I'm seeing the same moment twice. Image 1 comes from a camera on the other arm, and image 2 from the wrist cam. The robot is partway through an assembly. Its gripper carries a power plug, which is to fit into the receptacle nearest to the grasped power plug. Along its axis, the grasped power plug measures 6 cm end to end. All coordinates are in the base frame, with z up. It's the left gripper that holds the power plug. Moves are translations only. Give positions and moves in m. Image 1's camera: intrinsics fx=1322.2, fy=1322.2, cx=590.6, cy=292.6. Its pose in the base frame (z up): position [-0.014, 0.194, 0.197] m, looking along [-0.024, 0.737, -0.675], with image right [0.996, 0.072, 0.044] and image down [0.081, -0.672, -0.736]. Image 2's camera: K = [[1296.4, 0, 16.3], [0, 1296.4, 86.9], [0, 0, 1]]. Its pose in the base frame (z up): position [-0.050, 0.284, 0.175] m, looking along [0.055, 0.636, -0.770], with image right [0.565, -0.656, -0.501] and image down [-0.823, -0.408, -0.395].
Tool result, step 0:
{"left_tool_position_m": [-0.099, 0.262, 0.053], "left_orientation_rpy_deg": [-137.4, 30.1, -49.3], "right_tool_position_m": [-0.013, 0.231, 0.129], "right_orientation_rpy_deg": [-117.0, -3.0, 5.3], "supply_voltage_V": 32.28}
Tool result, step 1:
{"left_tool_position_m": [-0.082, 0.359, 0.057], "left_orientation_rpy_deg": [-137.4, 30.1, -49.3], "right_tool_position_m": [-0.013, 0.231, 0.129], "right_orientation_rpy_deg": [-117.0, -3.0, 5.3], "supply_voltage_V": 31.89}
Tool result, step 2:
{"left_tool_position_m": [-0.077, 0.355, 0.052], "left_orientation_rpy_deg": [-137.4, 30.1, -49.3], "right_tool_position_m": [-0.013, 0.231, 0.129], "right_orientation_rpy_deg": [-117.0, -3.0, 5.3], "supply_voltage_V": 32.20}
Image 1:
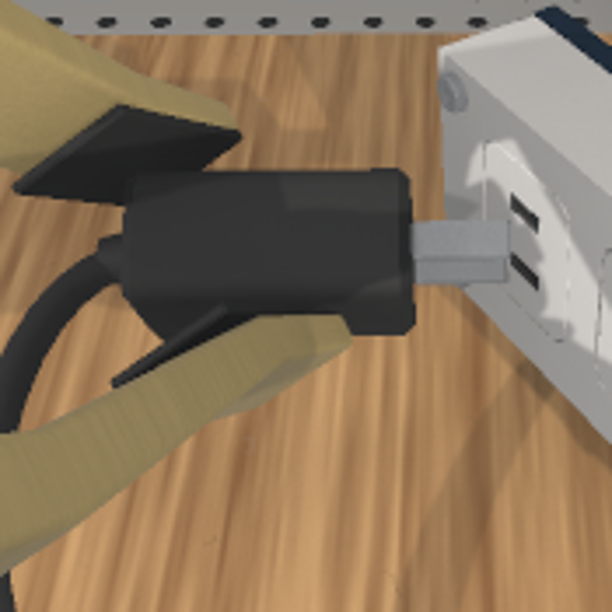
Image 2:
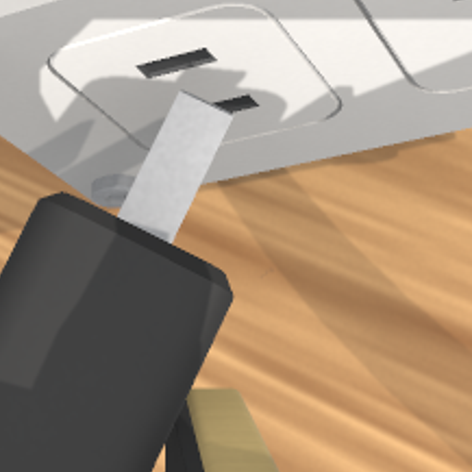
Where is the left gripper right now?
[-0.077, 0.355, 0.052]
